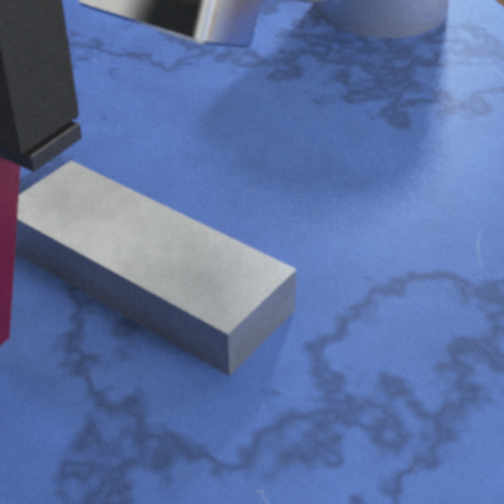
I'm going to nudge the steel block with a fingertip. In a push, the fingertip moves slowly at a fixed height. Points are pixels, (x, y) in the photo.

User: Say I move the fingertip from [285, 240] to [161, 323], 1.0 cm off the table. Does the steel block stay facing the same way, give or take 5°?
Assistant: No
